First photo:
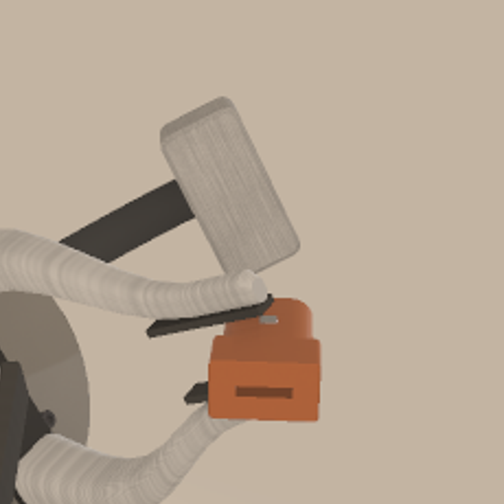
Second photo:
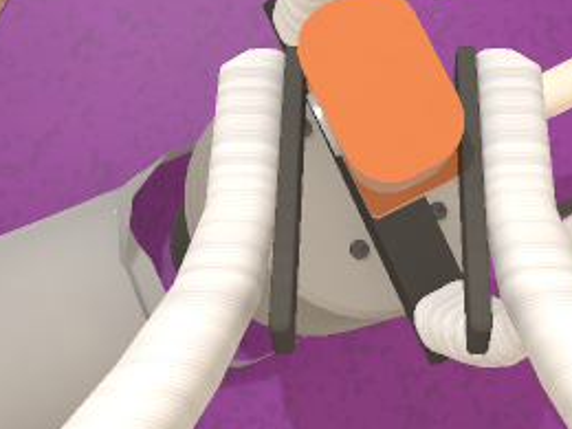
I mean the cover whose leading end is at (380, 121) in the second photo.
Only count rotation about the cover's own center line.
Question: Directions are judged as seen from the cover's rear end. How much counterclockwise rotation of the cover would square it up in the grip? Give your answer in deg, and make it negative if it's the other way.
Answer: -27
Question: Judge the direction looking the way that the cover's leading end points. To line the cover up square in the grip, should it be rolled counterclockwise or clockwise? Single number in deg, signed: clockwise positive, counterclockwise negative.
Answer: +27
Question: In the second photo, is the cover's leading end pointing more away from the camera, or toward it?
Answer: Away
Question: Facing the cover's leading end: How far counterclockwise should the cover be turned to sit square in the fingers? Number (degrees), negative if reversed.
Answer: +27
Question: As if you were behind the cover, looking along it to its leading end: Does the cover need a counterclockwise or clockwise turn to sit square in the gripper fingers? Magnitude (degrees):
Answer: Clockwise, 27°
